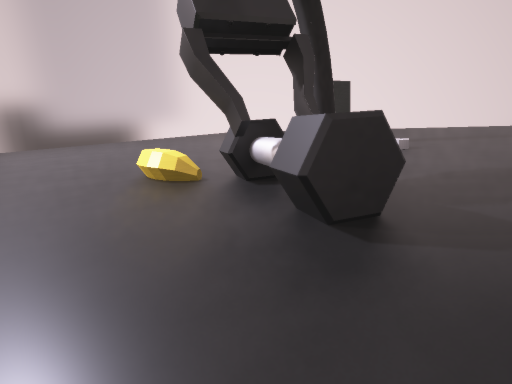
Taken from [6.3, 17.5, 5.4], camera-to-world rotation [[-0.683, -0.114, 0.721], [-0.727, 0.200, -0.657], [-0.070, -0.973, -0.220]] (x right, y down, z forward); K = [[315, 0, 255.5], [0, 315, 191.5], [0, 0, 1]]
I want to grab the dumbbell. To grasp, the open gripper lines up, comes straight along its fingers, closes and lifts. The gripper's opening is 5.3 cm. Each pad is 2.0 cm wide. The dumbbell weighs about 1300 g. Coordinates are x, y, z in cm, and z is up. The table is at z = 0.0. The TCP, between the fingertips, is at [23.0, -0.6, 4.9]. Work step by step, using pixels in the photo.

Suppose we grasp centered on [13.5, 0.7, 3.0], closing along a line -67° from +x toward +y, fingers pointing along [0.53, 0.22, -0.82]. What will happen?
Open fingertips: [395, 165] and [396, 151]
Their height above the table: 3.0 cm
Way in: clear.
The fingers overlap it by 1.0 cm from their tips.
They meet a corner or a slope.
That's too steep for friction to hold.
Answer: It slips out of the fingers as they lift.
